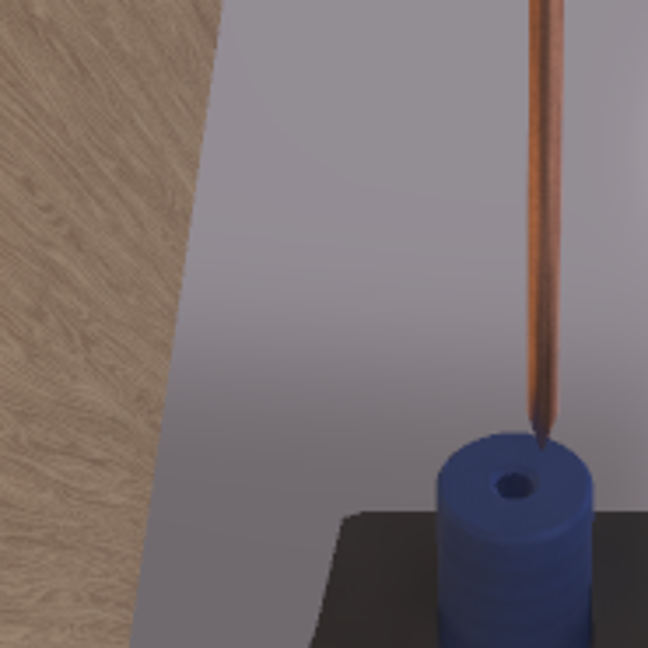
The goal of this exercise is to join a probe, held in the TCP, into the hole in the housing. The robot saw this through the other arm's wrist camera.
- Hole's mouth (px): [514, 481]
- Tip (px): [542, 448]
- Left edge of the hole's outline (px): [496, 481]
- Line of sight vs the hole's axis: 48°
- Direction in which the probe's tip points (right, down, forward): [0.00, 0.92, 0.39]
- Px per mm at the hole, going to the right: 15.8
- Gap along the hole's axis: 2.6 mm
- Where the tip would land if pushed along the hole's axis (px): [541, 482]
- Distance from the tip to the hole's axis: 1.7 mm
